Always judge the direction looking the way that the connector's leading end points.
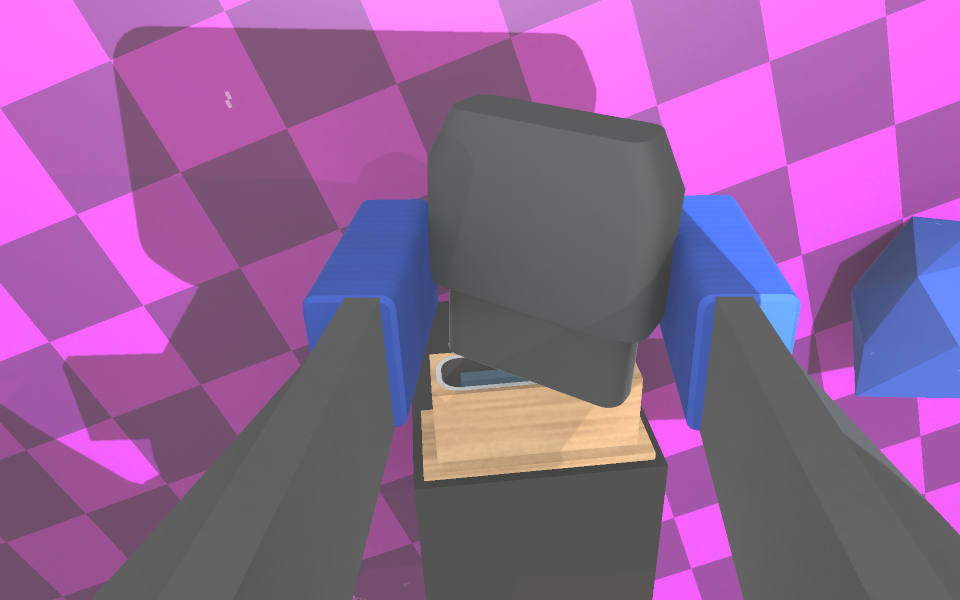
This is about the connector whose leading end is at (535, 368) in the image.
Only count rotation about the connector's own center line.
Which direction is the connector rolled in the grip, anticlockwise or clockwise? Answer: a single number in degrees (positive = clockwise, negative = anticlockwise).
27.4

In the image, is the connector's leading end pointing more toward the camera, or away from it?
away
